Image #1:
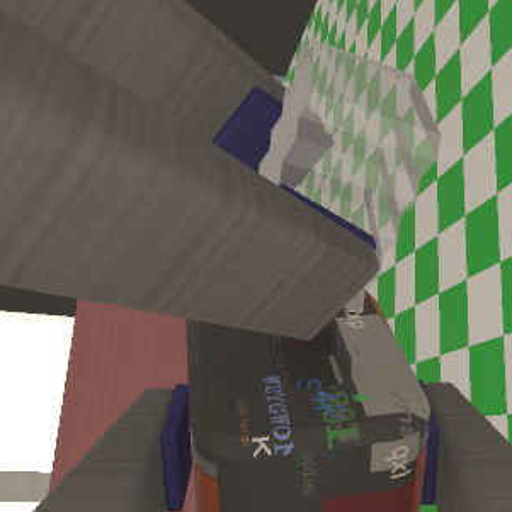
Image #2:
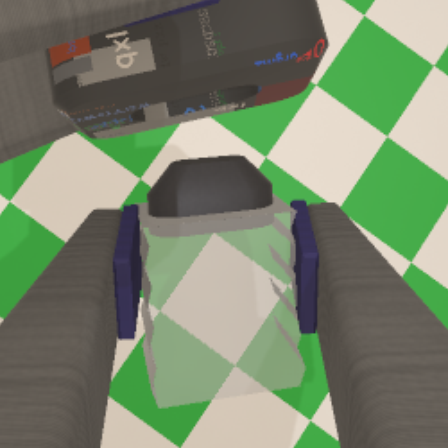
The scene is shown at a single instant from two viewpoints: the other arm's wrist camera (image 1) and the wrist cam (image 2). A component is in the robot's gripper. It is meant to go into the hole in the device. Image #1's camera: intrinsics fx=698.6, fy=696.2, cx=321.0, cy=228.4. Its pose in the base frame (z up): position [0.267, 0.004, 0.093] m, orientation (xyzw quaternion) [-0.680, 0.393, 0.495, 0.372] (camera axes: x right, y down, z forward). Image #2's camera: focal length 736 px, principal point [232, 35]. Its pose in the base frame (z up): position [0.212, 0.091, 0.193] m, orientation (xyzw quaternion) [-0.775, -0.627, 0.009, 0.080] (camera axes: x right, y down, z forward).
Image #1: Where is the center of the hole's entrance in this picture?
[307, 343]

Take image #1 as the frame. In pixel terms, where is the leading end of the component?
[284, 289]

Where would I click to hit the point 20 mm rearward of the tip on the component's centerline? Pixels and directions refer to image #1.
[329, 178]

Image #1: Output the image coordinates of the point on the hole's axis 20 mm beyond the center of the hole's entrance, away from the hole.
[308, 230]

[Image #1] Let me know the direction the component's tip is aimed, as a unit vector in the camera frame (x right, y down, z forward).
[-0.34, 0.81, 0.47]

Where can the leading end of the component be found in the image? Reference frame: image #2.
[208, 159]

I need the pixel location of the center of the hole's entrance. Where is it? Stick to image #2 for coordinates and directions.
[196, 103]

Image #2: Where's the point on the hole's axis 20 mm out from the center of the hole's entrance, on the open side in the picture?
[221, 220]

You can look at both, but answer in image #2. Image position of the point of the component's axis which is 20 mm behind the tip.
[215, 283]

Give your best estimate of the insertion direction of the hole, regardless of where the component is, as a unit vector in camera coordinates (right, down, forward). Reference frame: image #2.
[-0.23, -0.93, 0.30]

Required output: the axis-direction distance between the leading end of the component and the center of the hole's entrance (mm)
10

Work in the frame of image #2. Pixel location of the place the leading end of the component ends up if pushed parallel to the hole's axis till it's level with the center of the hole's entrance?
[194, 98]

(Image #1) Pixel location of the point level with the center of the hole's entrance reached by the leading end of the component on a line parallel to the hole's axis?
[284, 346]

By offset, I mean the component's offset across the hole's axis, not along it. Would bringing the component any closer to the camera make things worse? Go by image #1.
Yes

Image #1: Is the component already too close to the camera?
Yes

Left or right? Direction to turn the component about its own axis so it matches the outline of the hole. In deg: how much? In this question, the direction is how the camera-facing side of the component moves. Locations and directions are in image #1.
7.8° right

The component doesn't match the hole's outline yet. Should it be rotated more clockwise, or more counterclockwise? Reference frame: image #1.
It should be rotated more counterclockwise.

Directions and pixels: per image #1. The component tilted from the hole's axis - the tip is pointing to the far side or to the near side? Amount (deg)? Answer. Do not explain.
6.1° to the far side

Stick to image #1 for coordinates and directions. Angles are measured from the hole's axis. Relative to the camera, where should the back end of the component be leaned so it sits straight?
Away from the camera

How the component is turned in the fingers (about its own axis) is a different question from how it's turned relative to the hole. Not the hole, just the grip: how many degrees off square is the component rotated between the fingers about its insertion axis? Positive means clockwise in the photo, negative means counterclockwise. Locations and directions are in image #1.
9.9°

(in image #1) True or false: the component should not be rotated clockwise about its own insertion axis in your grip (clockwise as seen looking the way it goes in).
True

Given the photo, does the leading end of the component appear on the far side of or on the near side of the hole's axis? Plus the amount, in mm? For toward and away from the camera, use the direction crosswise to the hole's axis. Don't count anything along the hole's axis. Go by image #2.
4 mm to the near side

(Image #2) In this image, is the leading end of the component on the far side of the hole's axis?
No
